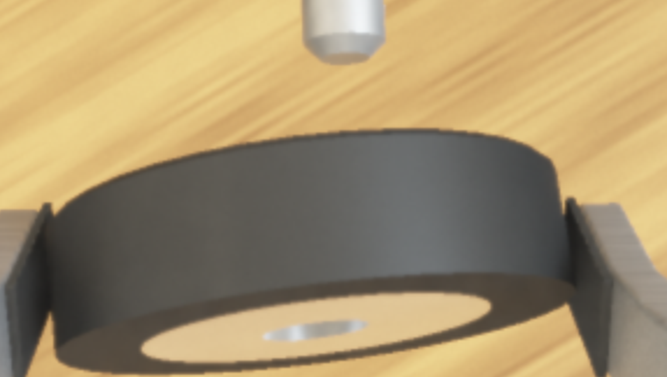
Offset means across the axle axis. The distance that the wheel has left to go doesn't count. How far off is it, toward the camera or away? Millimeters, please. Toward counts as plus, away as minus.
-1.9 mm
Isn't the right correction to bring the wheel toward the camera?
Yes
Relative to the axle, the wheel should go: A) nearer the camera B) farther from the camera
A
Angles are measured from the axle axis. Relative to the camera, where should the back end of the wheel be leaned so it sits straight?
Away from the camera
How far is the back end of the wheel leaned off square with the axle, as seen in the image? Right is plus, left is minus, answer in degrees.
5°
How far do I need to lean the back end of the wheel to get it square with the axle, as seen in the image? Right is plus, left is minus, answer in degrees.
-5°
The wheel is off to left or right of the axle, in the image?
Left
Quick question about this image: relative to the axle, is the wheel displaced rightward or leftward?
It's displaced leftward.
